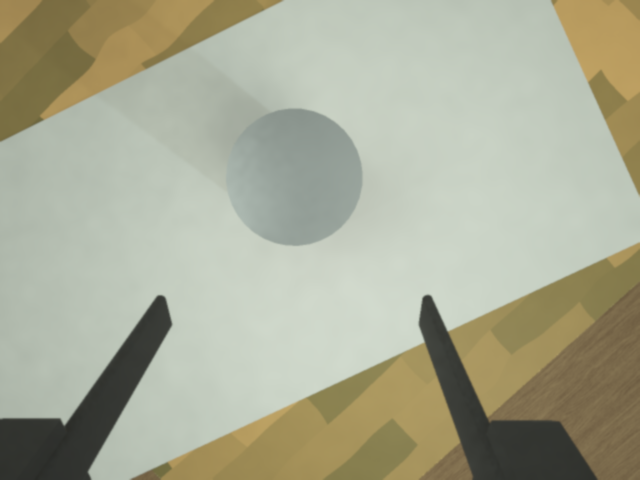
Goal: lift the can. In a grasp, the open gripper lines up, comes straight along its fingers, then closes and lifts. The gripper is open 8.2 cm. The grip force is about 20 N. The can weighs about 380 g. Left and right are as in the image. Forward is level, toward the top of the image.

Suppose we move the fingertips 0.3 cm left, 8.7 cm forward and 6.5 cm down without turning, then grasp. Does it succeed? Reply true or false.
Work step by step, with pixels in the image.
Open fingertips: (217, 109) and (380, 108)
Their height above the table: 12.2 cm
Way in: clear.
Between the pads: nothing. They close 1.0 cm short of it.
Answer: false

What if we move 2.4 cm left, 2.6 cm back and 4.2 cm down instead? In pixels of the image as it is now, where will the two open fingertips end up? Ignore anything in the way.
(159, 346) and (341, 346)

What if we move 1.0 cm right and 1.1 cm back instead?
(200, 344) and (449, 344)
